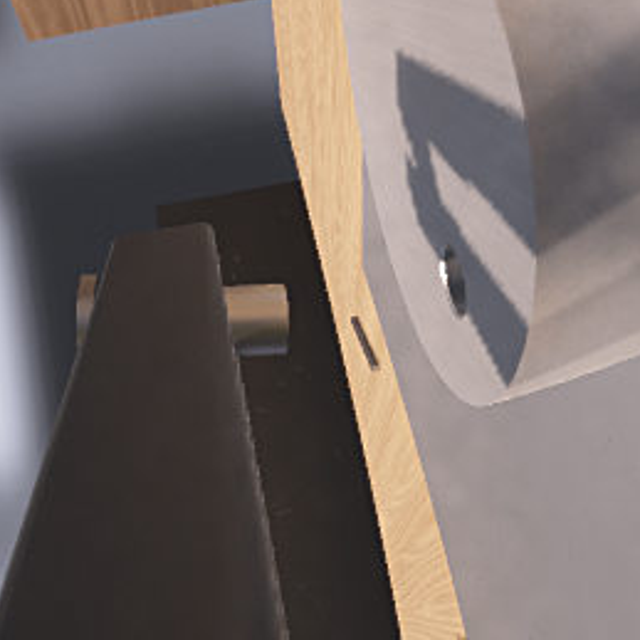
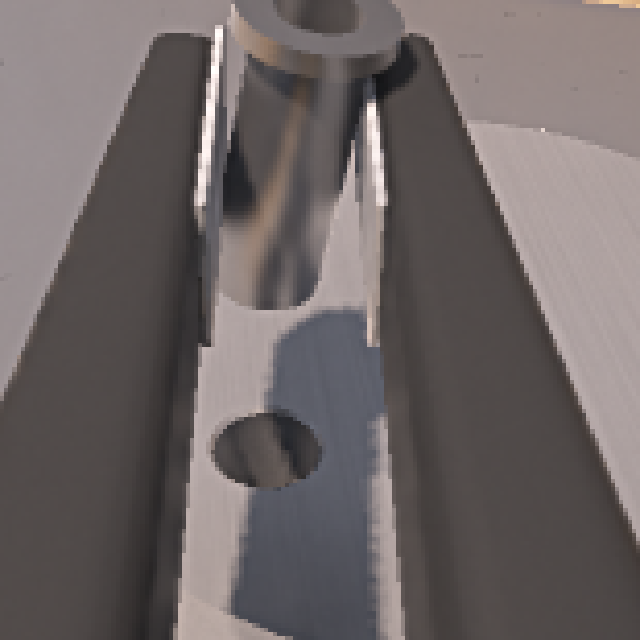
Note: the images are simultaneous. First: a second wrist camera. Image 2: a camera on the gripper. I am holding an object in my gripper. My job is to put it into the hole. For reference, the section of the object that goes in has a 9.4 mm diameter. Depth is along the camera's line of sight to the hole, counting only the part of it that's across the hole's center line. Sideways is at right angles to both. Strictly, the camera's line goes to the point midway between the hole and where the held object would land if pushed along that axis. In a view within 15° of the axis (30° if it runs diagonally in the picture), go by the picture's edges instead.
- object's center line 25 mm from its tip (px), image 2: x=317, y=22
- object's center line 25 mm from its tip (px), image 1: x=91, y=322
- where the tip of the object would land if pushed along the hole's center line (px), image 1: x=452, y=281
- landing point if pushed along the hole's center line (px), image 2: x=265, y=446
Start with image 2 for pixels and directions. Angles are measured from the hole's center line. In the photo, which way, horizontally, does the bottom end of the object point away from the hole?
Left
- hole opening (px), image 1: x=452, y=281
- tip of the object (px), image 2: x=262, y=272
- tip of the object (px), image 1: x=283, y=319
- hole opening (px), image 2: x=266, y=446
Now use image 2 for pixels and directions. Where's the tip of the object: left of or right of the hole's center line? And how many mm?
left, 0.1 mm
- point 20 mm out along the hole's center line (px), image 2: x=264, y=299
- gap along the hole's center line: 23.1 mm
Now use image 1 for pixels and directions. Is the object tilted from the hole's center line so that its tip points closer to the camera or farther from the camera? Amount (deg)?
farther, 6°
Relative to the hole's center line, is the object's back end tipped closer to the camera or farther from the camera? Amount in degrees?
closer, 6°
